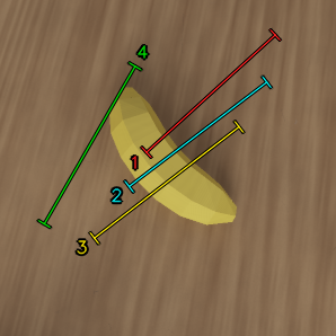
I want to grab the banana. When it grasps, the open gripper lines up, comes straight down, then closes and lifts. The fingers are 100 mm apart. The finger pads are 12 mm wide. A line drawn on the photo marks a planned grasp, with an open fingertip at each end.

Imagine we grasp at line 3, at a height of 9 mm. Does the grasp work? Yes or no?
Yes
